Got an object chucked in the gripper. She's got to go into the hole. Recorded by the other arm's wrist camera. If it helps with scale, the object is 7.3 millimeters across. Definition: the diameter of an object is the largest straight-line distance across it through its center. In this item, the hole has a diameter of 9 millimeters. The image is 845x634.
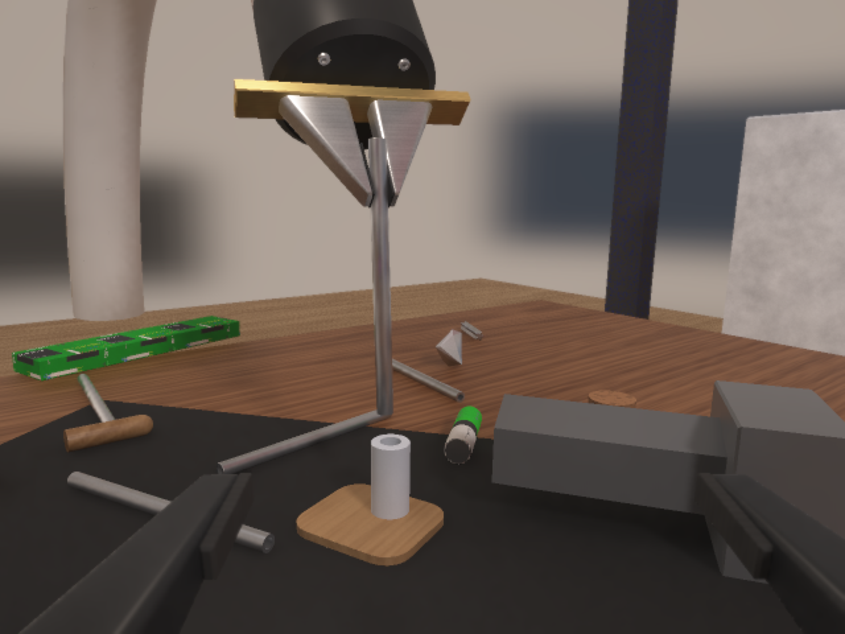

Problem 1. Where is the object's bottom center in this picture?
[385, 412]
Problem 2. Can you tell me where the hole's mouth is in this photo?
[390, 441]
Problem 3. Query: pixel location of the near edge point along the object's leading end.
[385, 415]
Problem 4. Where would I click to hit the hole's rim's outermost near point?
[390, 445]
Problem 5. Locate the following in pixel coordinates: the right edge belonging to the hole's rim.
[401, 441]
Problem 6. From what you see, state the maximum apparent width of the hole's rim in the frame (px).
22
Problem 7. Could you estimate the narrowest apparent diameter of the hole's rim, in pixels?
8
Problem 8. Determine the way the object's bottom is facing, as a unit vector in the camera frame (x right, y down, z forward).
[0.02, 0.99, 0.17]
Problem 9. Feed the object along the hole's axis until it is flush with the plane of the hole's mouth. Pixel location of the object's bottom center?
[385, 432]
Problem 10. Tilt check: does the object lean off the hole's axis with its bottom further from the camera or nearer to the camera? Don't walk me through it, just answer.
nearer
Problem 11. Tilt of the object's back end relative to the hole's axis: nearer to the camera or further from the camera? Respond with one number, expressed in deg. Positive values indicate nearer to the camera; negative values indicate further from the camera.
-1.7
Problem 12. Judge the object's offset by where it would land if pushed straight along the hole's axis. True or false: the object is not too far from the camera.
False
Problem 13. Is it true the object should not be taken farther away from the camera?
Yes
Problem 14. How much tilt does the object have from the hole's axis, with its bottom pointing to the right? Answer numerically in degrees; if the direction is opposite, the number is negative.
2.0
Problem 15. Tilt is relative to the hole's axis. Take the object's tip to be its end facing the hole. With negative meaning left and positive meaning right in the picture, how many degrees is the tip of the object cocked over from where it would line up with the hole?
2.0°
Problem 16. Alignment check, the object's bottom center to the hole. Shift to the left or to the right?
right
